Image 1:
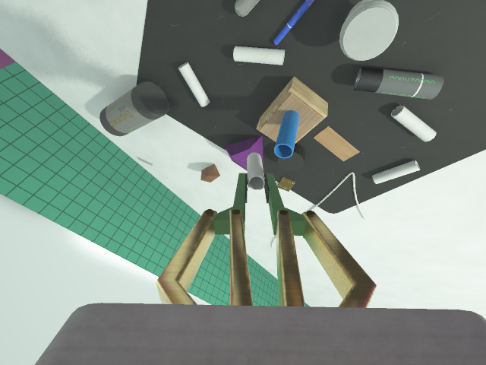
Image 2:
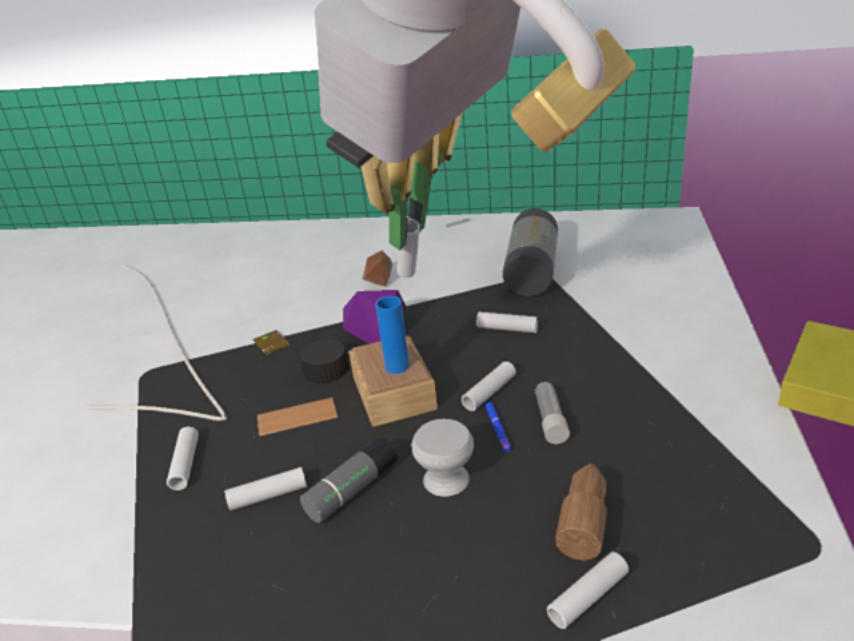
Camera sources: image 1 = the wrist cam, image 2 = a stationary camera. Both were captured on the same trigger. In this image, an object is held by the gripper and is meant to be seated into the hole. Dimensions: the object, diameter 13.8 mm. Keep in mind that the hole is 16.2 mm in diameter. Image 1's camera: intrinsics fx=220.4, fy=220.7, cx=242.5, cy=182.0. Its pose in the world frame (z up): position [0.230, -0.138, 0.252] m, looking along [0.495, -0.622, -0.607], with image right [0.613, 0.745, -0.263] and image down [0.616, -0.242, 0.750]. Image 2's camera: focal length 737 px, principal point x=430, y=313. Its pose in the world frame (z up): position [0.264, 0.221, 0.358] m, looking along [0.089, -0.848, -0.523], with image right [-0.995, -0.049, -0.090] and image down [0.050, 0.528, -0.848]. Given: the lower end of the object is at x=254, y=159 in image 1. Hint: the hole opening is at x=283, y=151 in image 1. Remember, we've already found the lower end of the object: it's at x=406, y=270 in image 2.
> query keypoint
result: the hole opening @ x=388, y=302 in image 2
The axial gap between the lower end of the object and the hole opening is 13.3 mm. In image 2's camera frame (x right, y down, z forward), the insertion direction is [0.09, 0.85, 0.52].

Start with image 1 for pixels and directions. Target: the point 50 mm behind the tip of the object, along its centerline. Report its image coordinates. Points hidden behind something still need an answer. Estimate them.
x=256, y=182
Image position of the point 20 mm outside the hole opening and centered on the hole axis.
x=280, y=165
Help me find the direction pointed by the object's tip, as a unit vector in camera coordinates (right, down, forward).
[0.02, -0.45, 0.89]
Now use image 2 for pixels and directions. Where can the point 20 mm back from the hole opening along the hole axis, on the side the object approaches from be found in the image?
x=385, y=278
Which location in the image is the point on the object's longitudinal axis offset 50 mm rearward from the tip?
x=409, y=228
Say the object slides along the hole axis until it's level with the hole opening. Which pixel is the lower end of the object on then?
x=408, y=285
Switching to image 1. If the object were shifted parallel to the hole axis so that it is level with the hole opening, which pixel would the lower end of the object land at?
x=257, y=150
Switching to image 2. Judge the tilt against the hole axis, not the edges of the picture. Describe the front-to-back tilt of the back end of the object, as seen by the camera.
Leaning toward the camera
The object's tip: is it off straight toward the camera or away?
Away, by 27°.
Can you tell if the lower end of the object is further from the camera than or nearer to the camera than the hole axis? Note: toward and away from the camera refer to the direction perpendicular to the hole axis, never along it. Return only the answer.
further
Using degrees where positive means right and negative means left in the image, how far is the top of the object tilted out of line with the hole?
6°
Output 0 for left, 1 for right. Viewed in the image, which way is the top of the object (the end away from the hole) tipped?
1
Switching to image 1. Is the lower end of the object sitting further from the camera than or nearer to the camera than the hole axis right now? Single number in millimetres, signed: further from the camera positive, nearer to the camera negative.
+8
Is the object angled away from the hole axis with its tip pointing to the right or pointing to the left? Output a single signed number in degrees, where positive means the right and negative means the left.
-10
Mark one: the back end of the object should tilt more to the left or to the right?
left
